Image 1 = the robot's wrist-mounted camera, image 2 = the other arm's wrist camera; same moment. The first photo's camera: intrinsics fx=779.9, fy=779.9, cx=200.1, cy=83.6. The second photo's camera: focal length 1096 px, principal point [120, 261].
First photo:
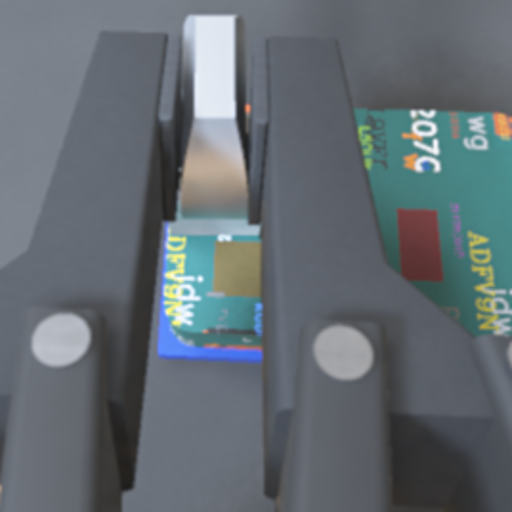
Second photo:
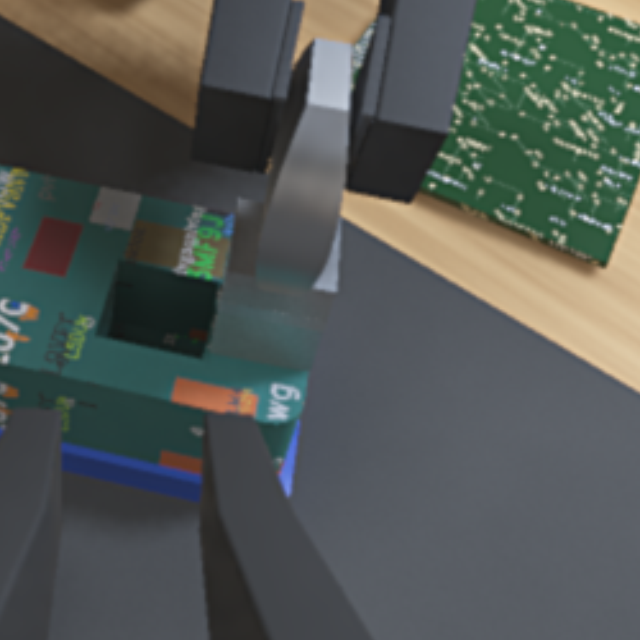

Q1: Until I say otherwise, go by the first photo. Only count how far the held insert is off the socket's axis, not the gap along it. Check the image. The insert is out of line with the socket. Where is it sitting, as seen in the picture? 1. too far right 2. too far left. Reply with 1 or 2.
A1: 2
